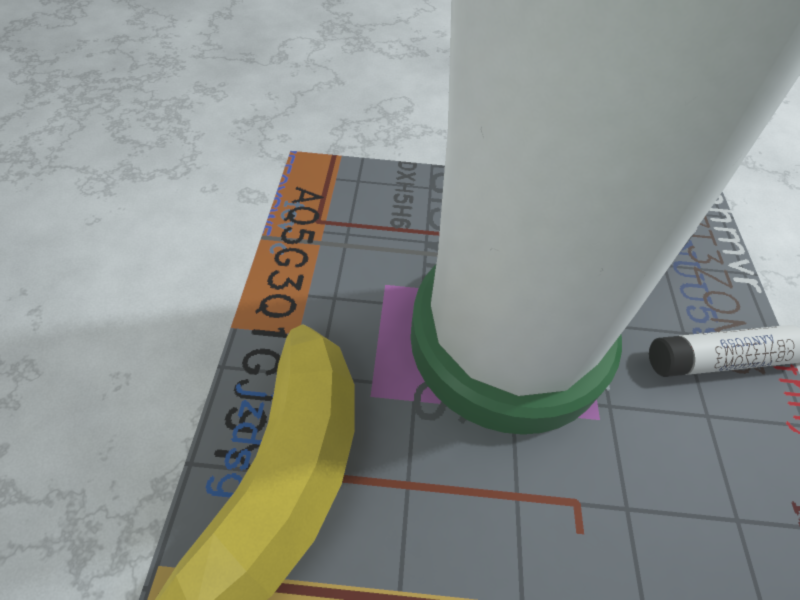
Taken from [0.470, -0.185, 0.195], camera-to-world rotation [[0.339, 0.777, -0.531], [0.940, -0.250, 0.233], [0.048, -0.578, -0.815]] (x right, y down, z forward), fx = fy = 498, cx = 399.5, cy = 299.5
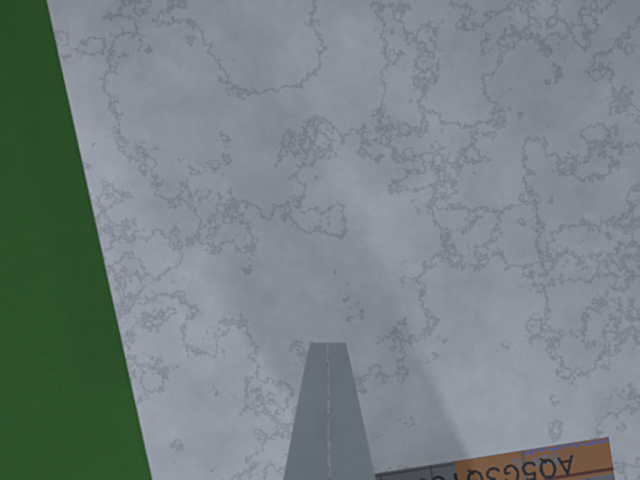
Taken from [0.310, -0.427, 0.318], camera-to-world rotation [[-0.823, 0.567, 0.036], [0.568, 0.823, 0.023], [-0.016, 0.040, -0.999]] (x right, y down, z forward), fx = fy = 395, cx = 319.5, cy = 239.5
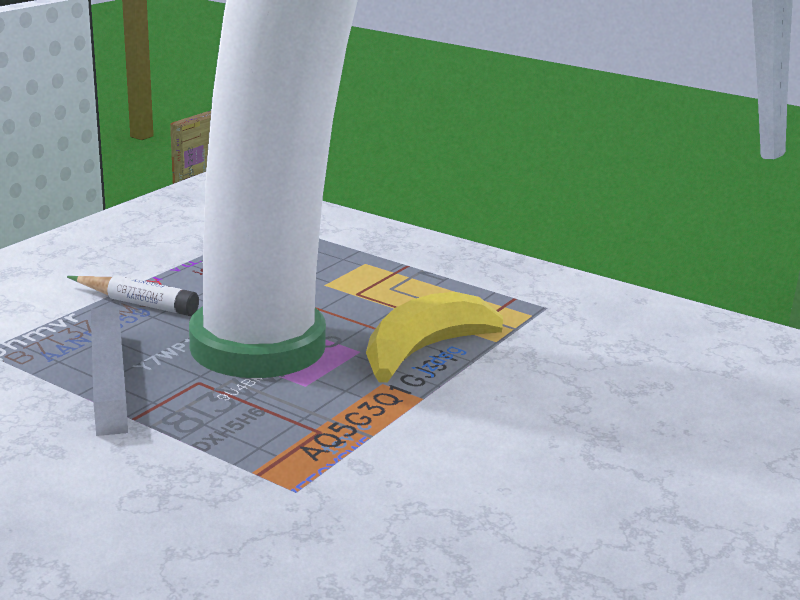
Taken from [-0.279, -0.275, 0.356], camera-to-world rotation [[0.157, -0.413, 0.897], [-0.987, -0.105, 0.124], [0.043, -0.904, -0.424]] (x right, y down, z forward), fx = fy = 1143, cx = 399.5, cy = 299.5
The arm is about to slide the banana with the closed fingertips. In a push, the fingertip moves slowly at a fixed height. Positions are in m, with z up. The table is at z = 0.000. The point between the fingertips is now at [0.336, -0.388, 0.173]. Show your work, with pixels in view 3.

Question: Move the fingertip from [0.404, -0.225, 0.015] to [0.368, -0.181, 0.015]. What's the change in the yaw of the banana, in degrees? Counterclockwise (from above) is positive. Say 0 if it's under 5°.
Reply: Center of mass: [424, 327]
Path: [465, 331] to [390, 349]
Looking along the push, its line passes 0.020 m left of the center of mass.
Pushing on the left turns it clockwise.
Answer: -10
